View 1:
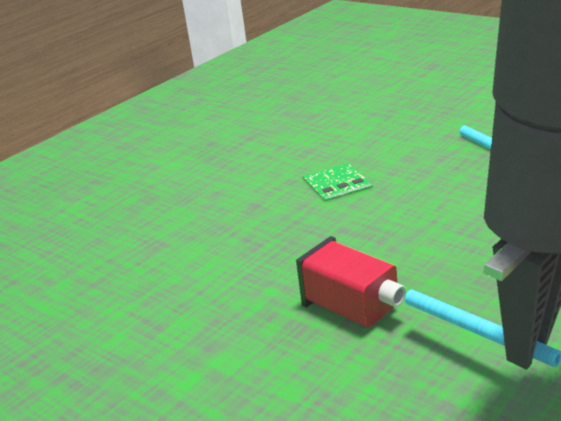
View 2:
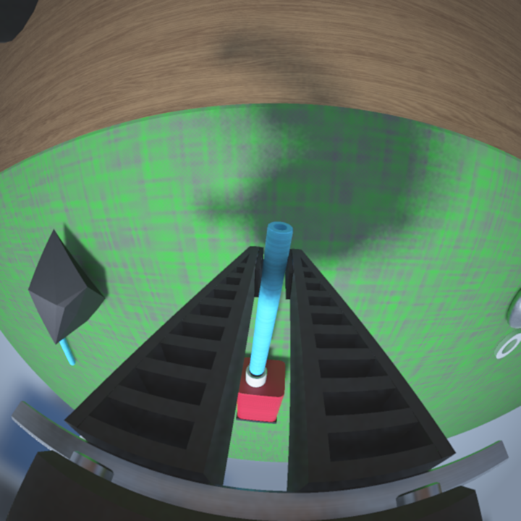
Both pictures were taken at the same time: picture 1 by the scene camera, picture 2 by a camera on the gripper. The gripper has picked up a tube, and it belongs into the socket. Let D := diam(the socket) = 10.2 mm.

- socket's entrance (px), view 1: (399, 296)
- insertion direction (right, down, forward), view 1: [-0.72, -0.27, 0.64]
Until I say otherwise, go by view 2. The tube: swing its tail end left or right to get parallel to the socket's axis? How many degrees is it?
left, 2°
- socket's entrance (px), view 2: (256, 370)
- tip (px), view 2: (256, 368)
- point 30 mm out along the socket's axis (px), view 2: (259, 345)
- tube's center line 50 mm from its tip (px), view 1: (476, 325)
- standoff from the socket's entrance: 8.3 mm
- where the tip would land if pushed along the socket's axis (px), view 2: (256, 374)
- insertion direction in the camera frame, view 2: [-0.06, 0.84, 0.53]
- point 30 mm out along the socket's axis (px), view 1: (438, 313)
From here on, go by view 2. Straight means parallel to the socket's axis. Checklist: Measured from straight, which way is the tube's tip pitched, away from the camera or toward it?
The tip is pitched 2° away from the camera.
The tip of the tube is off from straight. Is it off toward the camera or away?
away
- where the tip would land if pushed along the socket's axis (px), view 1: (399, 292)
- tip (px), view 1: (409, 297)
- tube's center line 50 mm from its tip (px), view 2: (265, 319)
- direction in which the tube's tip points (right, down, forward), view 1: [-0.68, -0.26, 0.68]
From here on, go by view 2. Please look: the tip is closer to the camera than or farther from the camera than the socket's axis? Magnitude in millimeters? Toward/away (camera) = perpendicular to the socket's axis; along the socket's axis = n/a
closer, 3.1 mm
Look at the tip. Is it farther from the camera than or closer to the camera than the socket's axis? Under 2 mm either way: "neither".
closer
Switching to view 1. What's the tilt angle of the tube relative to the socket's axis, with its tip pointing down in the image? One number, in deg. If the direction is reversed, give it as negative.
0
